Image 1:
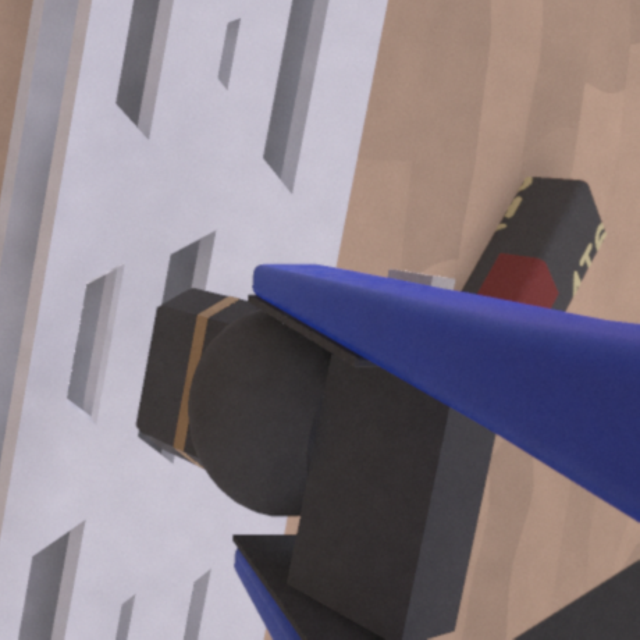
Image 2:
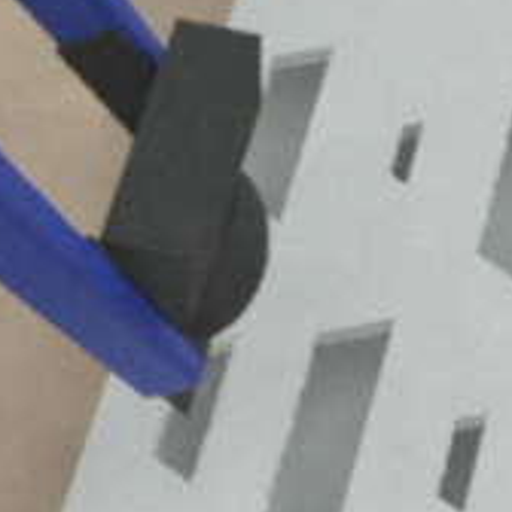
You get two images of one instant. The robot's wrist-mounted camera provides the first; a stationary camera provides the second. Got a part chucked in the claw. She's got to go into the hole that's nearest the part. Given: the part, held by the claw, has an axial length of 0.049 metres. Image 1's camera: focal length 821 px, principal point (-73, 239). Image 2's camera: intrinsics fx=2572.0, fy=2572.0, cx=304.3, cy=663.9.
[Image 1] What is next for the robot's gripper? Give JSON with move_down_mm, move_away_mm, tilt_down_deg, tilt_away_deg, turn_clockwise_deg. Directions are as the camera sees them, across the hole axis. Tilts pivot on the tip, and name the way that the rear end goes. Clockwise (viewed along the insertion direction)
{"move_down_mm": 0.0, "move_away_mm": 0.0, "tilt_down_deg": 0, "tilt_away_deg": 0, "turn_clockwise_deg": 0}
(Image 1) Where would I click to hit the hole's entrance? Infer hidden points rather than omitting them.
(93, 343)
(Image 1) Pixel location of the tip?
(159, 367)
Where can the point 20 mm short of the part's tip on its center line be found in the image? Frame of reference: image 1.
(257, 402)
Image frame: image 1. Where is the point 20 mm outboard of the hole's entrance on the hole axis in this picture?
(173, 372)
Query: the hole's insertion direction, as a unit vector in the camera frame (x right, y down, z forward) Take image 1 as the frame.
[-0.51, -0.14, 0.85]
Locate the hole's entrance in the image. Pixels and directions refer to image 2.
(191, 403)
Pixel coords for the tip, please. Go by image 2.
(189, 343)
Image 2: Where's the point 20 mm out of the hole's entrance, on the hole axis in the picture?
(189, 330)
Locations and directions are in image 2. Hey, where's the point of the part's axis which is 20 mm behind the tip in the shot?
(187, 264)
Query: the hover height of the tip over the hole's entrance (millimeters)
17
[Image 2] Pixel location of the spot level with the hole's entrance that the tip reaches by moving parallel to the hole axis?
(192, 403)
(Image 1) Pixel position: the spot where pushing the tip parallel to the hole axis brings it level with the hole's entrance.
(93, 343)
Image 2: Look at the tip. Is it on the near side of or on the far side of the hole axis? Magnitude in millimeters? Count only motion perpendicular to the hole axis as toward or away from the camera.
0 mm
